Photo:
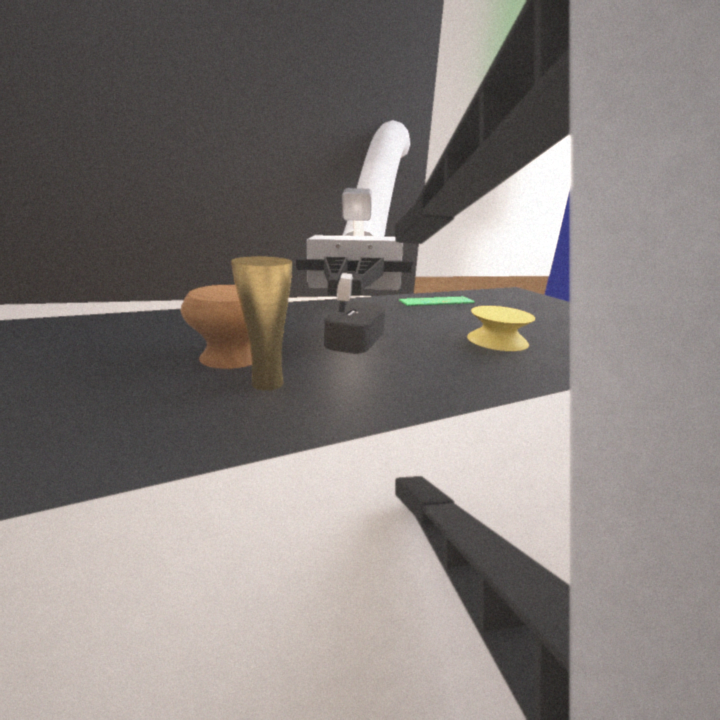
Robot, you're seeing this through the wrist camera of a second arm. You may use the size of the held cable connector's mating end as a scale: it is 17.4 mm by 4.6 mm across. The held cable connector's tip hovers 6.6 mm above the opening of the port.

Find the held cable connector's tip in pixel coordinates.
(342, 309)

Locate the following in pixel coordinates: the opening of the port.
(351, 312)

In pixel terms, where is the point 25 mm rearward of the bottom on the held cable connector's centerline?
(346, 279)

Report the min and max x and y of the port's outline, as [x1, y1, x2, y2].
[345, 309, 357, 315]

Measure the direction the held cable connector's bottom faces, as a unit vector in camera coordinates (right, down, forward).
[-0.14, 0.90, 0.41]

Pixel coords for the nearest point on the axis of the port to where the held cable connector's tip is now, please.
(351, 304)

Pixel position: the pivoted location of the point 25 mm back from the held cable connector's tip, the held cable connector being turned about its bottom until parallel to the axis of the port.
(343, 278)

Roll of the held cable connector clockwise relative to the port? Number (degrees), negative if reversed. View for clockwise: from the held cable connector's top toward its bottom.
-15

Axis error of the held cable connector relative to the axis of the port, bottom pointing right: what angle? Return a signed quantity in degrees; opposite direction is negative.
-5

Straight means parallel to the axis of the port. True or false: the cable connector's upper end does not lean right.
false

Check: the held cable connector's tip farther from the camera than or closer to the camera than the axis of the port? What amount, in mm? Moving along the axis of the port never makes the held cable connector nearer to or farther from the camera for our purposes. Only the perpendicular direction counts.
Hard to tell from this view: somewhere between 25 mm closer and 11 mm closer. I'd look again from closer, or from another side.
